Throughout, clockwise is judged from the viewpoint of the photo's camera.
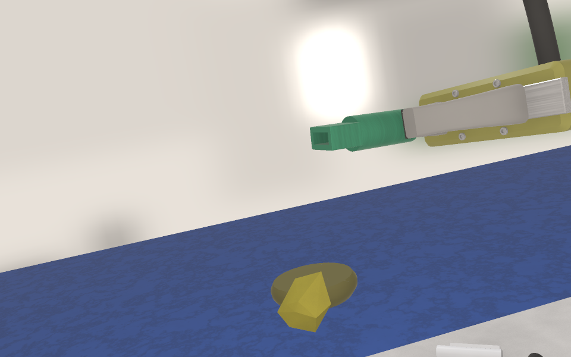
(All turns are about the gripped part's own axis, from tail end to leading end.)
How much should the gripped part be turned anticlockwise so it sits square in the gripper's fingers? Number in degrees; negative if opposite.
+6
